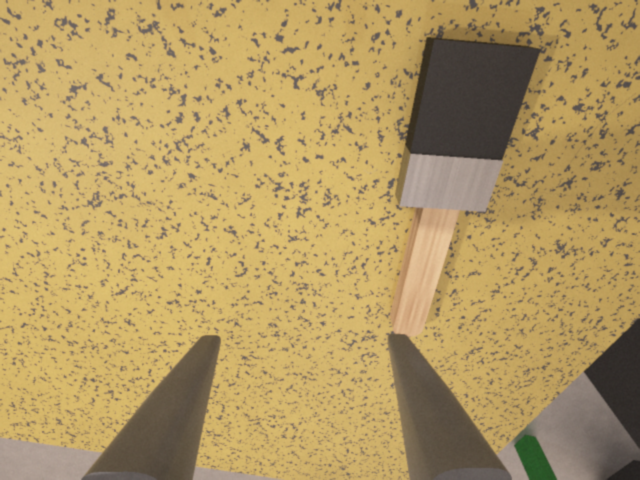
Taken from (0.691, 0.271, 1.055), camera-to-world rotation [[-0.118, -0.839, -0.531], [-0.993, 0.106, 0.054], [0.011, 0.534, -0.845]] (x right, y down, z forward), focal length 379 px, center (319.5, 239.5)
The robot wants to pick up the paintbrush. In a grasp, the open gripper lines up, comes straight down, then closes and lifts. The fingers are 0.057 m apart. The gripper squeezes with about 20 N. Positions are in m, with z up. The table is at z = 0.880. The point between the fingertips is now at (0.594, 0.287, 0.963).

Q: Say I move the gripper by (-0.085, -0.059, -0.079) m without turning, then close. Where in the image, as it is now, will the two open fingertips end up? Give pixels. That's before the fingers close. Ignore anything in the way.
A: (374, 330) and (465, 329)

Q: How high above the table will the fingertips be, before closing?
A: 0.005 m

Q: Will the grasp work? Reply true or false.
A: false
